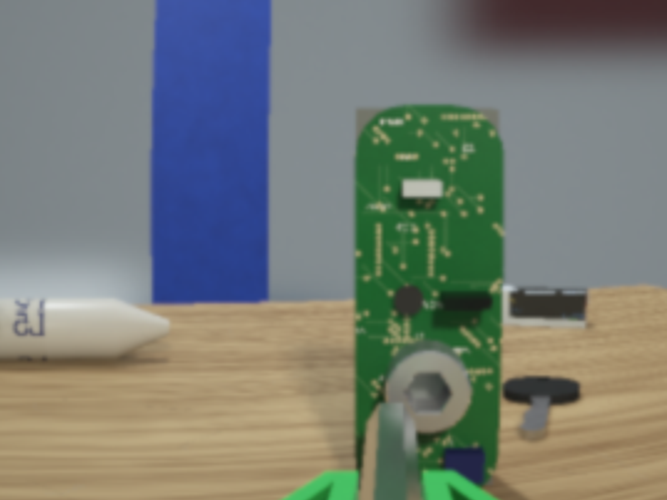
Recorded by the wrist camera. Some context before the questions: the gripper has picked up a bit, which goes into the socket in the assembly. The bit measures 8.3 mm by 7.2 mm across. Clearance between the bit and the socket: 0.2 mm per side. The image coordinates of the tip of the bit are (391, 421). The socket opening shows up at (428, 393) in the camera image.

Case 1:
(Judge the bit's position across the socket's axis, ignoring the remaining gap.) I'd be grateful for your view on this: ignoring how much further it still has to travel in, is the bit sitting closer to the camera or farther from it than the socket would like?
farther
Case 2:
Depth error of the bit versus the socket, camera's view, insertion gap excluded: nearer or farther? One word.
farther
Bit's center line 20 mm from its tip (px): (390, 459)
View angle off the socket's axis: 15°
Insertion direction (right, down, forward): [0.00, 0.00, 1.00]
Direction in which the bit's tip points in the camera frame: [0.00, 0.00, 1.00]
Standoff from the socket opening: 7.7 mm
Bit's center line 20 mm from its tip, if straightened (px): (390, 459)
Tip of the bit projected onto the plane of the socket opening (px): (391, 410)
